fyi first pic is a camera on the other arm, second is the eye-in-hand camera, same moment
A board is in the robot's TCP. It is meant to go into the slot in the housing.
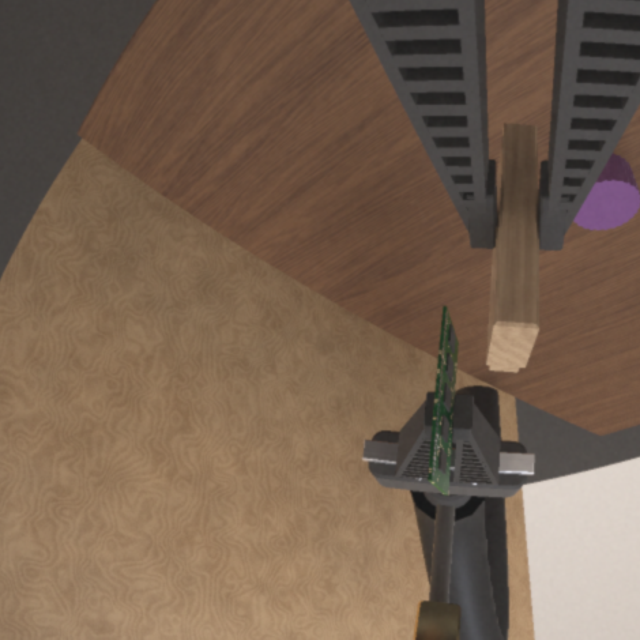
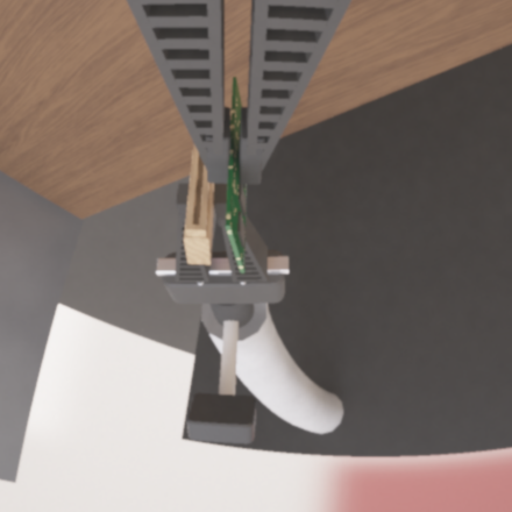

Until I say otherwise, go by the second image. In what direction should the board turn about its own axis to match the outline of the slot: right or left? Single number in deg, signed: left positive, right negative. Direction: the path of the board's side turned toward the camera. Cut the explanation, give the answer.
-1

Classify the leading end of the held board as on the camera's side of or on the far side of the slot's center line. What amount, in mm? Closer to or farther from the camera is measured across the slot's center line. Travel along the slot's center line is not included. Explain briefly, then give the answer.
The second image: leading end at [244, 195], slot at [201, 164]
The first image: leading end at [437, 387], slot at [507, 270]
Let g be the gap along the axis, d the offset away from the second image's camera, and s the offset to the right in the second image
s ≈ 21.2 mm
In the second image it looks -15.4 mm out along the axis: 0.62 g + 0.78 d - 0.06 s = -15.4
In the first image it looks 50.4 mm out along the axis: 0.56 g - 0.83 d + 0.07 s = 50.4
Solving: g = 27.8 mm, d = -40.2 mm
Final answer: Camera's side, 40.2 mm

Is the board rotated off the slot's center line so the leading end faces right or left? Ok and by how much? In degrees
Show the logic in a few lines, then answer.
Leading end at [244, 195]
30 mm back along its center line: [234, 153]
If it were straight, that would be at [247, 152]
The difference has a component of 12.6 px left
At about 2.55 px/mm, that's 12.6 / 2.55 = 4.9 mm
Its rear end leans asin(4.9 / 30) = 9° that way, so its leading end points right
Final answer: Right, 9°
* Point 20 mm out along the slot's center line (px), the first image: [502, 297]
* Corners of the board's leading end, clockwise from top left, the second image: [244, 136], [247, 135], [244, 269], [240, 269]
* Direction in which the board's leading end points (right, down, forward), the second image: [0.17, 0.62, 0.77]
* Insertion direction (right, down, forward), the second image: [0.01, 0.63, 0.78]
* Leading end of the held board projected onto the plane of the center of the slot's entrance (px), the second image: [242, 227]
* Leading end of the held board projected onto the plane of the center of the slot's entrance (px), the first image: [436, 359]
